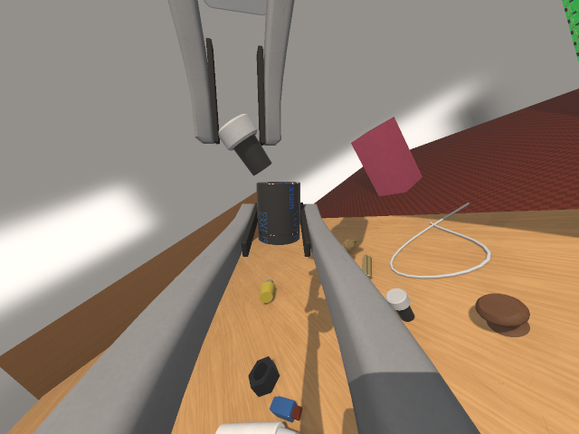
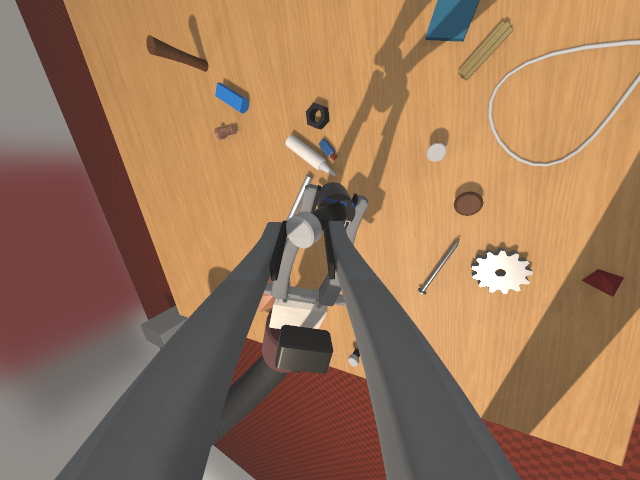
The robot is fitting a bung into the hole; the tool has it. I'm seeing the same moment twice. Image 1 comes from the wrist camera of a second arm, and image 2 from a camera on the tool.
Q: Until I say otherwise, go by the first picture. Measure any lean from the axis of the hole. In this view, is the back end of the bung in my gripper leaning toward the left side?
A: Yes

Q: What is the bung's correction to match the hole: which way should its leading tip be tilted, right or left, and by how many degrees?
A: Left, 33 degrees

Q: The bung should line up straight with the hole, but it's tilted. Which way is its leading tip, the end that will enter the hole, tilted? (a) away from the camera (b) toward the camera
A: a
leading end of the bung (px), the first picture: (262, 169)
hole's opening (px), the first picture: (278, 182)
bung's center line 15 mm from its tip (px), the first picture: (244, 143)
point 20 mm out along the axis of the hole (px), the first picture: (277, 142)
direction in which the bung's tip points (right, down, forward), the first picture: [0.54, 0.78, 0.31]
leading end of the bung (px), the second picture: (324, 216)
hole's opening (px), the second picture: (336, 212)
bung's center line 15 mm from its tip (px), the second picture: (309, 226)
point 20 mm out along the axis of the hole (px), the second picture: (340, 226)
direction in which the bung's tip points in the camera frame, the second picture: [0.53, -0.40, 0.74]
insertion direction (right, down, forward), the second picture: [-0.02, -0.46, 0.89]
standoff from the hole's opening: 6.6 mm
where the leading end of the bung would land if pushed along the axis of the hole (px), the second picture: (323, 212)
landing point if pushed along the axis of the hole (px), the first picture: (263, 182)
